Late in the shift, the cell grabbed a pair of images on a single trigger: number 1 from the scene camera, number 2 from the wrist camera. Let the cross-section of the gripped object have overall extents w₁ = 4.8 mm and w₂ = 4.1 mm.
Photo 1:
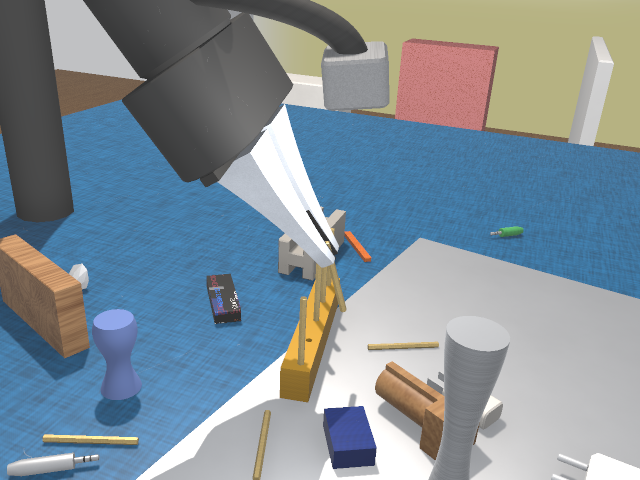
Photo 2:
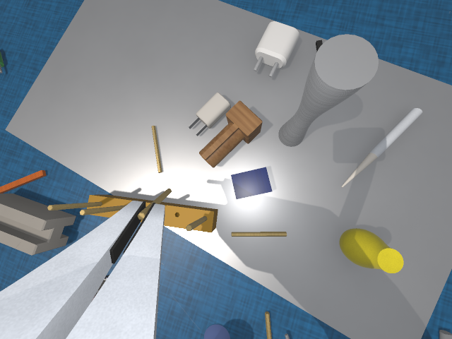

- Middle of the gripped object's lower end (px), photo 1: [343, 310]
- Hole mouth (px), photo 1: [308, 340]
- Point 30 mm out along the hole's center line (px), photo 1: [310, 305]
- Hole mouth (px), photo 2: [177, 214]
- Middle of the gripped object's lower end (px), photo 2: [169, 190]
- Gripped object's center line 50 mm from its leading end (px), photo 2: [146, 211]
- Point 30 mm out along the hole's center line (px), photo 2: [164, 218]
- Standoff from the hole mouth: 29.5 mm
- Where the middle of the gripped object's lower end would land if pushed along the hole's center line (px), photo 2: [180, 191]
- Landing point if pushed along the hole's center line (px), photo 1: [340, 345]
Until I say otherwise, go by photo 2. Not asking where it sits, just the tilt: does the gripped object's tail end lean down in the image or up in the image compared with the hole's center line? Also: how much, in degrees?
Down, 16°
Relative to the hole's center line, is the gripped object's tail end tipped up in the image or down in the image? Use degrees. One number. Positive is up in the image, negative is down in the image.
-16
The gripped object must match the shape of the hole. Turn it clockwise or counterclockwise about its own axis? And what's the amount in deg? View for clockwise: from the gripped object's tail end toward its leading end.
Unclear from this view: probably between 16° clockwise and 35° counterclockwise. I'd look again from closer, or from another side.
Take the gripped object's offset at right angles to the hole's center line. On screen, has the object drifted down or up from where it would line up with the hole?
Up
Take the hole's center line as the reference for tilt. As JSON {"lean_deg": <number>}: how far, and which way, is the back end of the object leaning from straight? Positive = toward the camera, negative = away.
{"lean_deg": 5}
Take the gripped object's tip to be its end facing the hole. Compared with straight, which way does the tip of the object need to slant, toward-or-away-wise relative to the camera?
Toward the camera
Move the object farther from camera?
Yes
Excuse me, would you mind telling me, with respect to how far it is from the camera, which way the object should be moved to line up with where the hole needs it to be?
Farther from the camera
